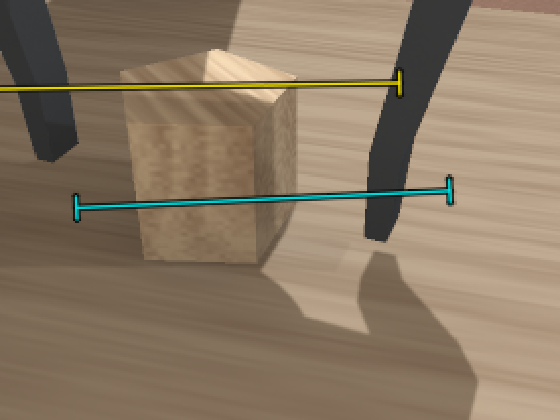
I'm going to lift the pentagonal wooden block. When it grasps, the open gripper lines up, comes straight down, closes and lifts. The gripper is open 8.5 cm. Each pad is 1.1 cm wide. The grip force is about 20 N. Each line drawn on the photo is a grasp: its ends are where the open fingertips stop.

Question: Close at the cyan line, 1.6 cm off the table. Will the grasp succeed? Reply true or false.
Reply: true
